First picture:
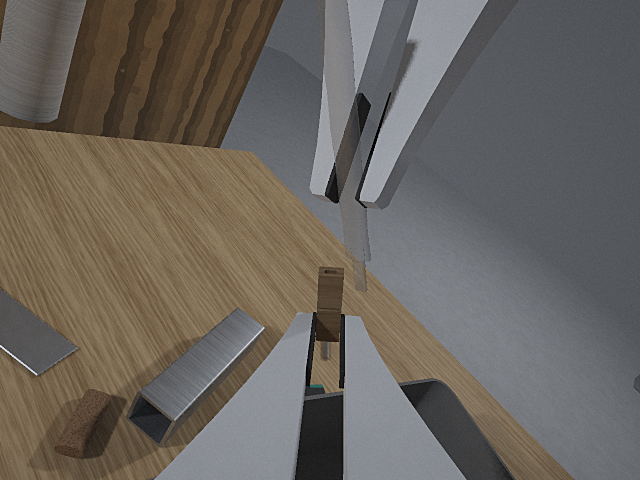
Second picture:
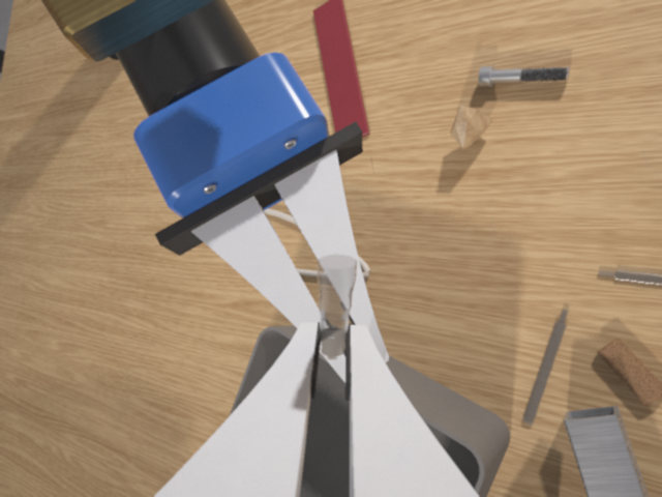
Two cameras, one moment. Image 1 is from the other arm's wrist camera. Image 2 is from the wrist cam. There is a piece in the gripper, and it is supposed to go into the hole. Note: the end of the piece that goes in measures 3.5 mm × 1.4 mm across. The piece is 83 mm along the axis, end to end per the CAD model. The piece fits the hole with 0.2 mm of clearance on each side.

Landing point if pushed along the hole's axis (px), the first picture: (361, 291)

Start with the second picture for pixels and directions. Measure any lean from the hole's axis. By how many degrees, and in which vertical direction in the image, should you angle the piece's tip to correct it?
6° up

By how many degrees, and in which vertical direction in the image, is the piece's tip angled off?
6° down
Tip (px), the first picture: (361, 289)
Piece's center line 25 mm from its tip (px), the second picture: (333, 340)

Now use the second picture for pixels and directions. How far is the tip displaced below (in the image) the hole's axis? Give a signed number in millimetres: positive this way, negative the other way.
-3.9
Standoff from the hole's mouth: 0.4 mm
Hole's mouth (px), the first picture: (331, 271)
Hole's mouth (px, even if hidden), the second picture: (366, 369)
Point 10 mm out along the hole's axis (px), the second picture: (364, 366)
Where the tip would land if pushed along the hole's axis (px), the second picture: (332, 358)

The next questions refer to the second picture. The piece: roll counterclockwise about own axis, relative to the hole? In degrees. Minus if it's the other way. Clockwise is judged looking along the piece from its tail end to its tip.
-30

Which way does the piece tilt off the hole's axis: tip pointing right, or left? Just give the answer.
Left
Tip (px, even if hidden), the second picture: (332, 357)

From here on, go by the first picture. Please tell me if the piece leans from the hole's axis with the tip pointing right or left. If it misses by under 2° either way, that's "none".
Right

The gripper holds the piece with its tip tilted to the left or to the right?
The tip is tilted to the right.
